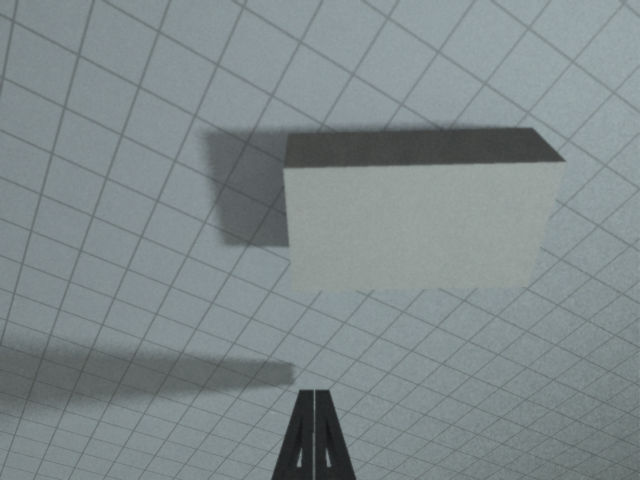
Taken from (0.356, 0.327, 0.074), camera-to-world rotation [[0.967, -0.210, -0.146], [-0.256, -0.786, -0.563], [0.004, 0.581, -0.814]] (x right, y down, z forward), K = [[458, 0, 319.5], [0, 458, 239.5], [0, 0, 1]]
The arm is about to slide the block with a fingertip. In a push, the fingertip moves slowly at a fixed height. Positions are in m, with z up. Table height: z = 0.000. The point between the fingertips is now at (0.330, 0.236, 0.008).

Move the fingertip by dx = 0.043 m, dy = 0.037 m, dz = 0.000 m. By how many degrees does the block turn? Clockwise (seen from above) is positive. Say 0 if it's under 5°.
-26
